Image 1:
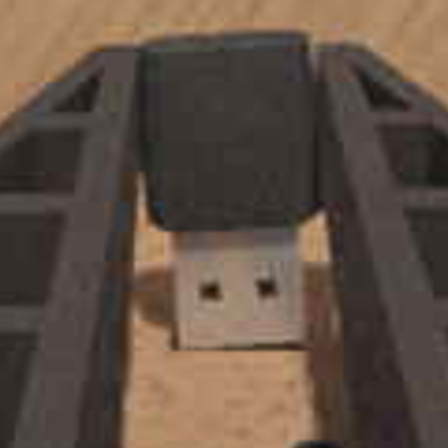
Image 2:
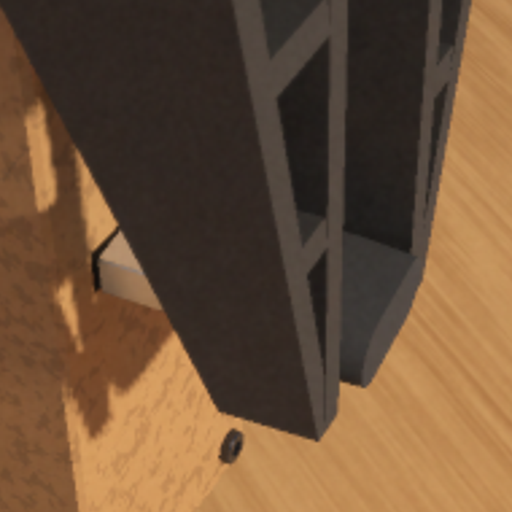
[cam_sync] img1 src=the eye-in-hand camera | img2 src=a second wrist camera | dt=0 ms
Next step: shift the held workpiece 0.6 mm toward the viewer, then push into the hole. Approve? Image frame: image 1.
No. That move goes the wrong way. Tilt the held workpiece's tail end 3 degrees to the right, pivoting on its tip. Twist it 2 degrees clockwise, as seen from its tail end. Move the held workpiece 0.6 mm away from the viewer. Then push it straight in.
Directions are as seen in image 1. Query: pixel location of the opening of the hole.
(236, 340)
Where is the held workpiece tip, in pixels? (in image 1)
(241, 338)
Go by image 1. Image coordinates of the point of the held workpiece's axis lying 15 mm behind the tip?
(232, 187)
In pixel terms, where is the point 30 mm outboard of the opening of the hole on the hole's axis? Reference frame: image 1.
(235, 33)
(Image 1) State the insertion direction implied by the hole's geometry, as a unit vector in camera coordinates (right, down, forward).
[0.01, 0.99, 0.17]
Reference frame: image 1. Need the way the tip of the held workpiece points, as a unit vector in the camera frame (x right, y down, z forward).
[0.06, 0.98, 0.17]
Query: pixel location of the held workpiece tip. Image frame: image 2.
(126, 239)
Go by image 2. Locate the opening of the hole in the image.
(125, 239)
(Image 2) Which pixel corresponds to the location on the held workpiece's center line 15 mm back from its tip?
(260, 280)
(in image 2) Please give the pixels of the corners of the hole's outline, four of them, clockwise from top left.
(155, 185), (157, 225), (94, 294), (90, 254)
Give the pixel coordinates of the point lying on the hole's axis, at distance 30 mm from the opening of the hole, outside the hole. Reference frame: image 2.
(392, 335)
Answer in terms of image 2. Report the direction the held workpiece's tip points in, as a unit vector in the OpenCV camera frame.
[-0.92, -0.32, 0.23]
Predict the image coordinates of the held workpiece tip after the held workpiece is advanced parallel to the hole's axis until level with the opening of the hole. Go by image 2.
(122, 237)
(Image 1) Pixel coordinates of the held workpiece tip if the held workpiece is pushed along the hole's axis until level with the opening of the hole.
(241, 342)
